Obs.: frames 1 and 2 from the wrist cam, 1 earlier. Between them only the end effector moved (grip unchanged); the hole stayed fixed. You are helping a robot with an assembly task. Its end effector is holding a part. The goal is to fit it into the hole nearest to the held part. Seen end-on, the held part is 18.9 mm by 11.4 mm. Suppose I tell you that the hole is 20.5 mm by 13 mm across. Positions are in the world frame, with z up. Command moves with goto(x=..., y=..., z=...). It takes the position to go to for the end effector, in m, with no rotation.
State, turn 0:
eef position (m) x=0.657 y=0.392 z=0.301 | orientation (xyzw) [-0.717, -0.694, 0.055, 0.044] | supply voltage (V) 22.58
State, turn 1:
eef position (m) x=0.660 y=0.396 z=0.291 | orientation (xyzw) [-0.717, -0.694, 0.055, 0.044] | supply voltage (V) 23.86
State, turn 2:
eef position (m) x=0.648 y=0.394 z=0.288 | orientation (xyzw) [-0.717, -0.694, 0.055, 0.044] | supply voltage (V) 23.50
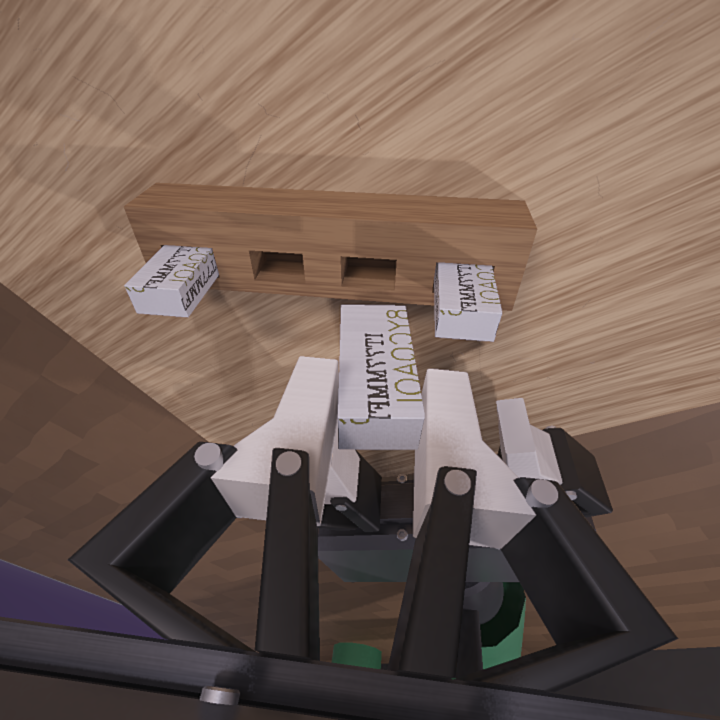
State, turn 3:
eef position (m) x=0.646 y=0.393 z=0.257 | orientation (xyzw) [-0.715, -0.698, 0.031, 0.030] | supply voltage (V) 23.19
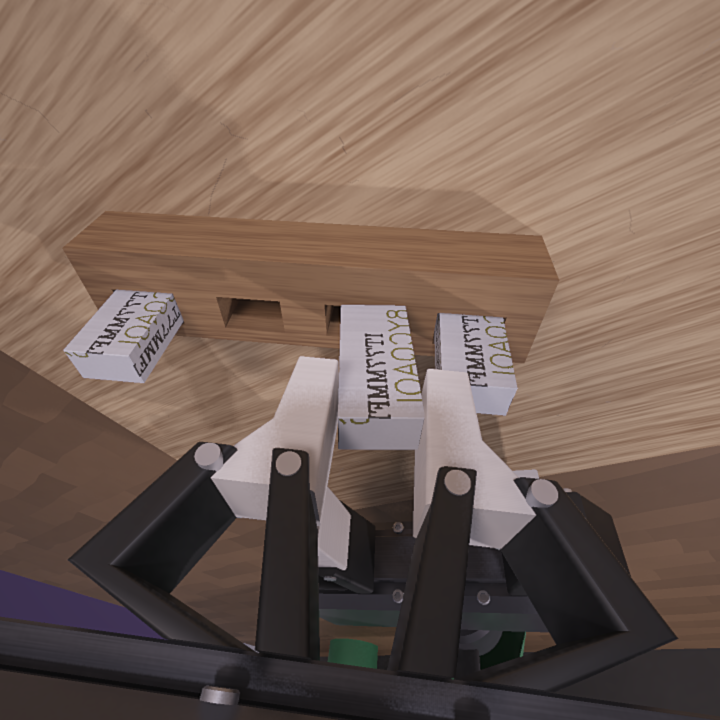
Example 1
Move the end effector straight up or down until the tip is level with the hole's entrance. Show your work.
Now at x=0.646 y=0.393 z=0.257
Move by x=0.000 y=0.000 z=-0.003
x: 0.646 + 0.000 = 0.646
y: 0.393 + 0.000 = 0.393
z: 0.257 - 0.003 = 0.254
=> goto(x=0.646, y=0.393, z=0.254)

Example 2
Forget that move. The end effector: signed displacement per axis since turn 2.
x=-0.002 y=-0.001 z=-0.031

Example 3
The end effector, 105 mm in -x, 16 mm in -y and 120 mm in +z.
goto(x=0.541, y=0.377, z=0.377)
